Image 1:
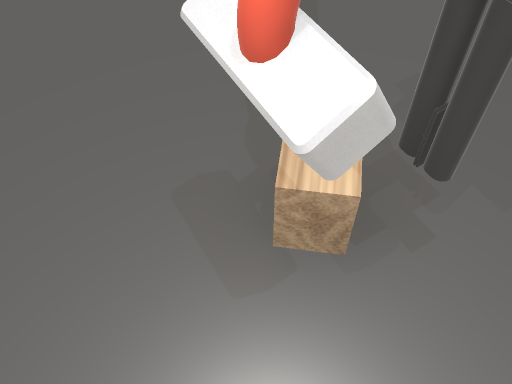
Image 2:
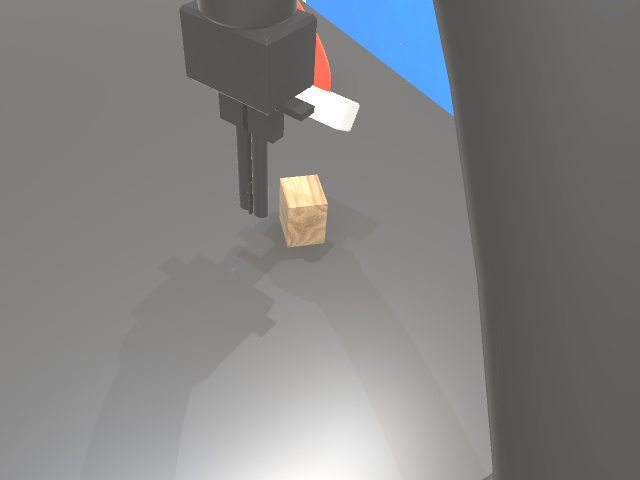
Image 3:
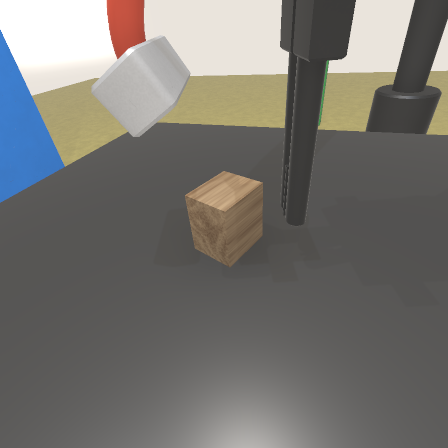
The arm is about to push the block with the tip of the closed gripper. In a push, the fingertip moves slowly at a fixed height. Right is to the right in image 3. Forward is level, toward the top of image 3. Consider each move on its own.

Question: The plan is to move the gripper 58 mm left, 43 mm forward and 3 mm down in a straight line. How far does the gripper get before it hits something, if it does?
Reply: About 16 mm

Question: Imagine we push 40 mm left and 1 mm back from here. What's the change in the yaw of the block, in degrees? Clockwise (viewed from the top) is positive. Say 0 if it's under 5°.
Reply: 28

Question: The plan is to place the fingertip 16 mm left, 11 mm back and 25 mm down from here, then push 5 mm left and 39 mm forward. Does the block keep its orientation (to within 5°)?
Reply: No

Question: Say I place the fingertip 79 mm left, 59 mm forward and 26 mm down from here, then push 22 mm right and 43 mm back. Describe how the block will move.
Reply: It slides, and turns counterclockwise by about 30° (seen from above).

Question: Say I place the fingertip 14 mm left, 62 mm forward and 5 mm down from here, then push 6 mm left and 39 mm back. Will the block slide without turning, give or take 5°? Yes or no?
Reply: No

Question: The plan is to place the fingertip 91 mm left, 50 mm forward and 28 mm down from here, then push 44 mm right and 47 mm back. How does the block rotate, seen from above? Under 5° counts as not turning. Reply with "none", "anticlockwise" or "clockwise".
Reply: anticlockwise

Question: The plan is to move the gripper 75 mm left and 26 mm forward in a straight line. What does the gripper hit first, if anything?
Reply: The block

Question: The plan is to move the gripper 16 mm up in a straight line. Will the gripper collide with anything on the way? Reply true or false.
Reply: false

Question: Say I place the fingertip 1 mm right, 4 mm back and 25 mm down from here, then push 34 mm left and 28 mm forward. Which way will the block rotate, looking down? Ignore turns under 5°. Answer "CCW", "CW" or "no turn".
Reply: CCW

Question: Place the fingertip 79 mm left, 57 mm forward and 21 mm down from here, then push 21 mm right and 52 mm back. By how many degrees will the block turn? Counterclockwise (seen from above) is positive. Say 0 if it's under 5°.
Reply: 34
